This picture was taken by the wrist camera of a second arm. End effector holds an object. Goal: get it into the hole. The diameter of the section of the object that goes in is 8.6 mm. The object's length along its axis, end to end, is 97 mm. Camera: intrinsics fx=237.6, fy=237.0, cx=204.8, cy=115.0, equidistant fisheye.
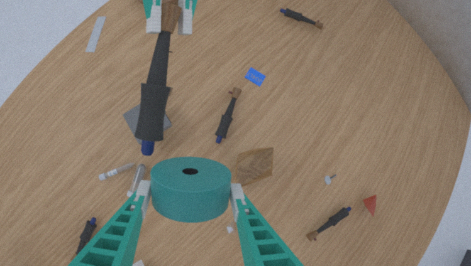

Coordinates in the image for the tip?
(146, 154)
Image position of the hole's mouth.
(190, 171)
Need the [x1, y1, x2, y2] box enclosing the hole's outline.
[182, 167, 198, 174]
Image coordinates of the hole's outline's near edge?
(191, 174)
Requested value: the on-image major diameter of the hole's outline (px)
16
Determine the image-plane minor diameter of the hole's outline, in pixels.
7
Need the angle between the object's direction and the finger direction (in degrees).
10.5
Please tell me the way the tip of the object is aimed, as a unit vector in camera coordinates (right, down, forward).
[-0.16, 0.98, 0.12]
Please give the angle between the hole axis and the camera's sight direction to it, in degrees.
64.7
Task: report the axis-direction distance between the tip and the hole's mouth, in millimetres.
1.8
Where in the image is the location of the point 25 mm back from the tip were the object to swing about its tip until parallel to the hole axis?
(146, 117)
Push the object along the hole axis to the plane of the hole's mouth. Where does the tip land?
(147, 156)
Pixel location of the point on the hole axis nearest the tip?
(190, 168)
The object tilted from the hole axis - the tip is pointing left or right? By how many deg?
7.2 deg left
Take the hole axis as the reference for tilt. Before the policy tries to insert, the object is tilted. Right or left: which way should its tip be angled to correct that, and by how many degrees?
Right, 7.2 degrees
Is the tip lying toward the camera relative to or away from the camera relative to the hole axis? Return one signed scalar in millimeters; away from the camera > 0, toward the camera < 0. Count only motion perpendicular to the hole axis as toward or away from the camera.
22.2
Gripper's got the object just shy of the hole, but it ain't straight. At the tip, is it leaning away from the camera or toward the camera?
Toward
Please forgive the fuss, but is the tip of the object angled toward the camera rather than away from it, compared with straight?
Yes
